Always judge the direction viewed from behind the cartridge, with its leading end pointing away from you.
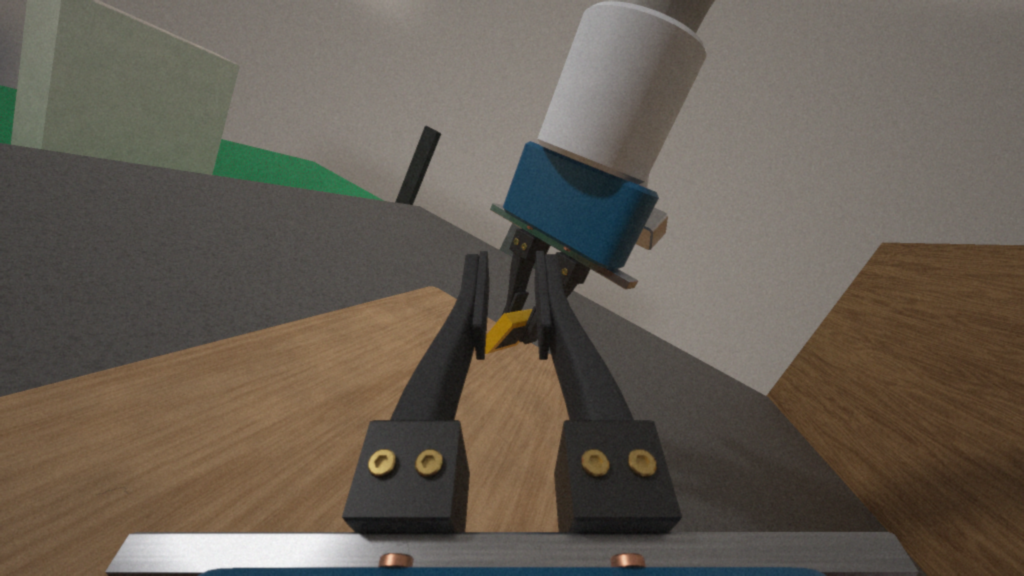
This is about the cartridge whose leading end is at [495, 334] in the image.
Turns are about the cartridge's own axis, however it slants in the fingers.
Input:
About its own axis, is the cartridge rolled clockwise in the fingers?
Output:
No
